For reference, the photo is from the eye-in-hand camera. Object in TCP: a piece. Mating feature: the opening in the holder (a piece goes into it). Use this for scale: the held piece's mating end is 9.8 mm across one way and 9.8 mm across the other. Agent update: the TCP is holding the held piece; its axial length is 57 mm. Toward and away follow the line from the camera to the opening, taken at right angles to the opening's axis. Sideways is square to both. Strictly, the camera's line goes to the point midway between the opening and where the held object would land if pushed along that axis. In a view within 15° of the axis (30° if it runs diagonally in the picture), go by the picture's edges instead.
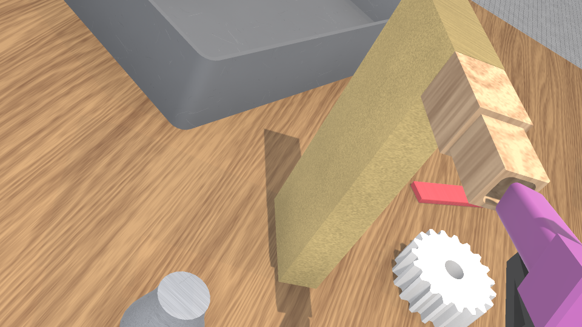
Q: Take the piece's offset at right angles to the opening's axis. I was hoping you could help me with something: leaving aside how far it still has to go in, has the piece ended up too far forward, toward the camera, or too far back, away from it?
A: back
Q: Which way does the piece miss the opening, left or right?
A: right
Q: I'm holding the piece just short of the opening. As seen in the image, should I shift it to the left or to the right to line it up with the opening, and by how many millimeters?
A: To the left, 1.3 mm
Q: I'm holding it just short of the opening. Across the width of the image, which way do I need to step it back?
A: To the left.
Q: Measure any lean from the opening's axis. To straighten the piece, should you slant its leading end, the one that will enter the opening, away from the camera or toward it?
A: toward
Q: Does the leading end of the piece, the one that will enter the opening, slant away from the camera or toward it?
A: away
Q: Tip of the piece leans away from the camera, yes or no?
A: Yes
